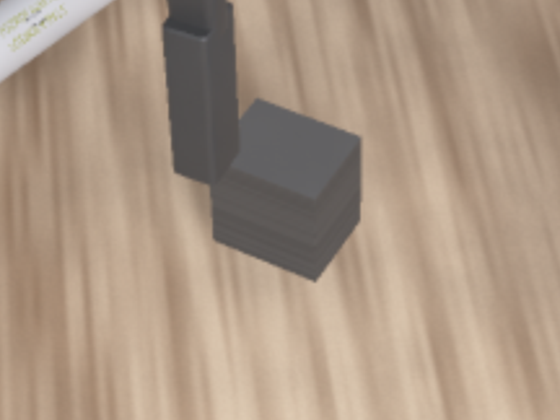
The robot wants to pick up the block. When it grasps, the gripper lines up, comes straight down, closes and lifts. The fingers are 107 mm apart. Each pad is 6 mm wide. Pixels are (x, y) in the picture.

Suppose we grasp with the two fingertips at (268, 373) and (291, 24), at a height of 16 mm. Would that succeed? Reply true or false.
true
